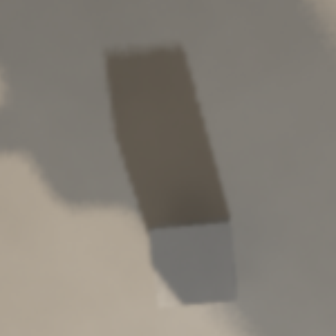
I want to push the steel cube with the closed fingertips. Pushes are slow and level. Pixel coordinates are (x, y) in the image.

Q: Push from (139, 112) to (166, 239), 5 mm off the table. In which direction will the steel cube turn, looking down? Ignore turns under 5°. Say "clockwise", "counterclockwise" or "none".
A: counterclockwise
